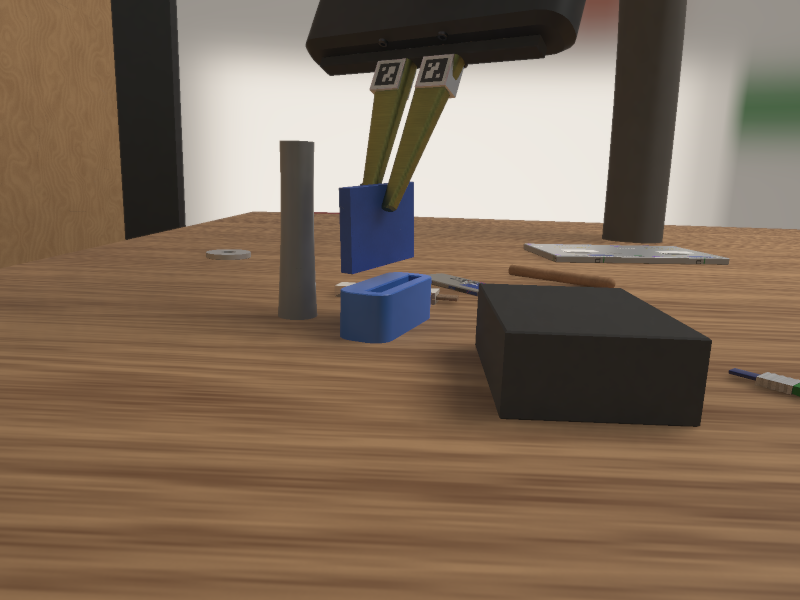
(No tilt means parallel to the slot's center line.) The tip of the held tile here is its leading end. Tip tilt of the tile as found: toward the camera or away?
As found, the tip is tilted 3° away from the camera.

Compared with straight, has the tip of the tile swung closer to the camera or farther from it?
farther

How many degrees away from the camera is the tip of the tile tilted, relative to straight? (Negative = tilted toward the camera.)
3°

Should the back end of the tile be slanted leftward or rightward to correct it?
It should be slanted rightward.

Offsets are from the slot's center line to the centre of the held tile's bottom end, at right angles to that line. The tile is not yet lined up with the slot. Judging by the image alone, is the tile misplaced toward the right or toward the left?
Toward the left

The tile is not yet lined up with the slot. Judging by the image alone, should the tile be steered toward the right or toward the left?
Toward the right
